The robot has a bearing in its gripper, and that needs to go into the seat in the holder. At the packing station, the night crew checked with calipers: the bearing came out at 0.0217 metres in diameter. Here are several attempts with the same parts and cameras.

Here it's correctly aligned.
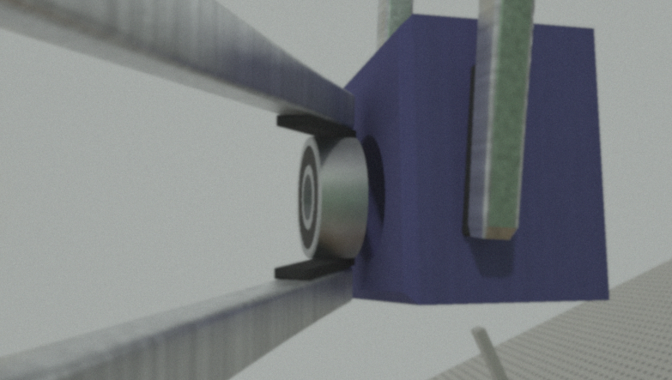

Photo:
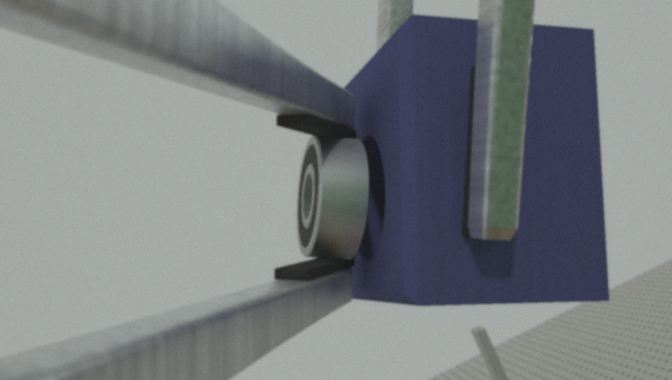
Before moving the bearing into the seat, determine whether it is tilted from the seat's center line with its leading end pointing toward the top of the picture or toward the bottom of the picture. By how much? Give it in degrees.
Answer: down, 3.2°
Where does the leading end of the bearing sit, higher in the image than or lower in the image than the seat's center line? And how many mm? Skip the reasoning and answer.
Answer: lower, 0.1 mm
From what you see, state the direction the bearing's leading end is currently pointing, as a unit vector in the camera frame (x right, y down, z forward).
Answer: [0.96, 0.07, 0.25]

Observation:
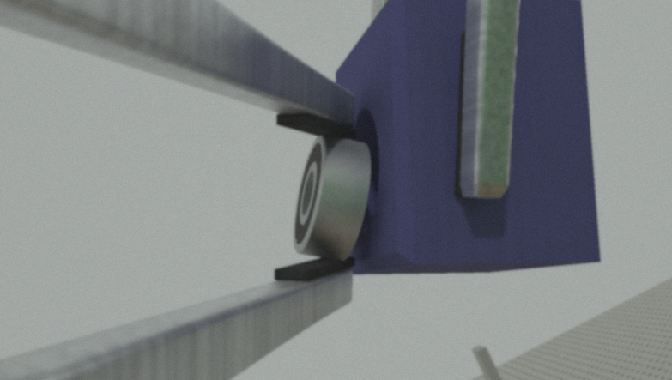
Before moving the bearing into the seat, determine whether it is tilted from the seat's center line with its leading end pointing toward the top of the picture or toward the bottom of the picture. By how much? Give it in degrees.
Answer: down, 10.2°
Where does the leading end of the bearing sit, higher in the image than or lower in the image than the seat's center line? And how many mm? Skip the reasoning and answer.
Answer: lower, 5.9 mm
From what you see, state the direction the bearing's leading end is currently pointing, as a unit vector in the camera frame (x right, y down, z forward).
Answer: [0.95, 0.19, 0.24]

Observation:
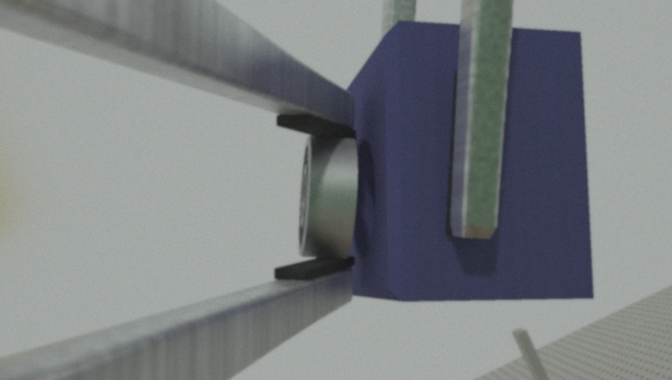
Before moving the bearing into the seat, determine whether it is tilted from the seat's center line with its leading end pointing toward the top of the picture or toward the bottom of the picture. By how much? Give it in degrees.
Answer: down, 3.0°
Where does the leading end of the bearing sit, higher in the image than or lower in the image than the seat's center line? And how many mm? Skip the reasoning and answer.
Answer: lower, 0.1 mm
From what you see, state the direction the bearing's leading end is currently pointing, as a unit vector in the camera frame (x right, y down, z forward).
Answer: [0.99, 0.07, 0.13]

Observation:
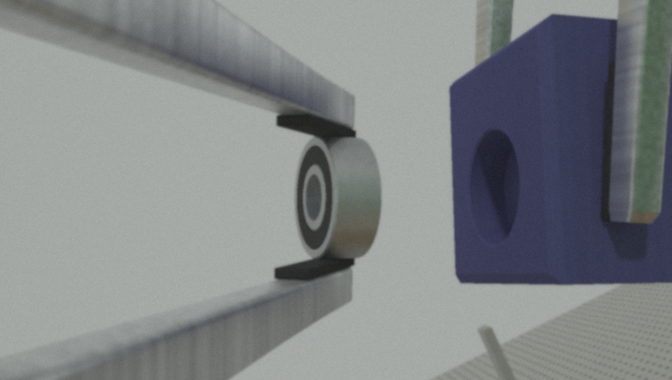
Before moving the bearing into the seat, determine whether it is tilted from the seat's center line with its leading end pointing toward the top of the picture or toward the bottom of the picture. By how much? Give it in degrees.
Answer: up, 0.1°
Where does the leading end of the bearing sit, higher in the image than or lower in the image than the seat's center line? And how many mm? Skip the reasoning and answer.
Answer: lower, 2.3 mm
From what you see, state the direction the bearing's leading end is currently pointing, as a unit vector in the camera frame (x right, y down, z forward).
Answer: [0.92, 0.01, 0.40]

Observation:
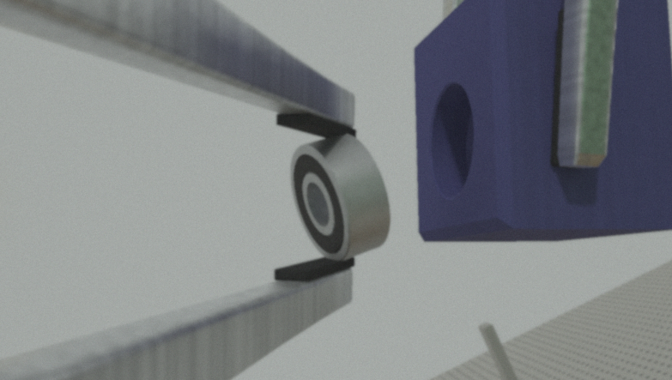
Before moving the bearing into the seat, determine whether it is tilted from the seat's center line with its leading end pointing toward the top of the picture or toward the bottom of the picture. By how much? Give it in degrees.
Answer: up, 16.6°
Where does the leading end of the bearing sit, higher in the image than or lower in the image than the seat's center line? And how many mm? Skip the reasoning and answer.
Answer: lower, 9.9 mm
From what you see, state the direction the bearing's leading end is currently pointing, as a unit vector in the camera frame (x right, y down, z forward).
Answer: [0.85, -0.28, 0.44]

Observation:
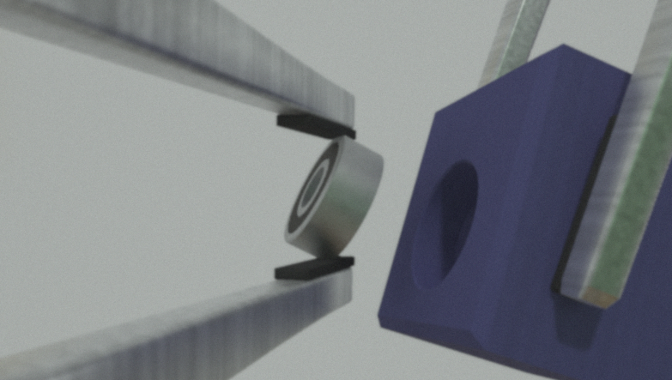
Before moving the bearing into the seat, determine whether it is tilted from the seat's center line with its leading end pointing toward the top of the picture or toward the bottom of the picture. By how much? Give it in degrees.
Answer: down, 7.9°
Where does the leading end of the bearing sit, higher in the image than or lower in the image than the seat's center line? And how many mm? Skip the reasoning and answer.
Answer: lower, 2.5 mm
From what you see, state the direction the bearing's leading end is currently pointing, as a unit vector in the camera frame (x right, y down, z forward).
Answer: [0.86, 0.45, 0.24]

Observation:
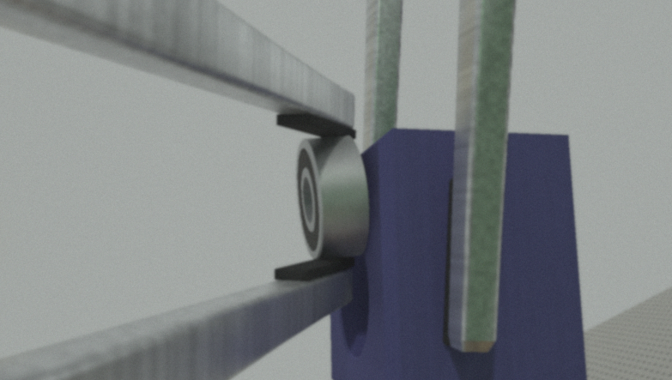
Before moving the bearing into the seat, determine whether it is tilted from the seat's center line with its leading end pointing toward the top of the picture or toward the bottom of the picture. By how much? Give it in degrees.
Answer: up, 6.3°
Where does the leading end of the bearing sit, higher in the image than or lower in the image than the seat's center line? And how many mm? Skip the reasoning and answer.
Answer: higher, 18.4 mm
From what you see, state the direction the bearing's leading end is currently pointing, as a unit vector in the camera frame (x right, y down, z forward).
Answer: [0.96, -0.10, 0.25]
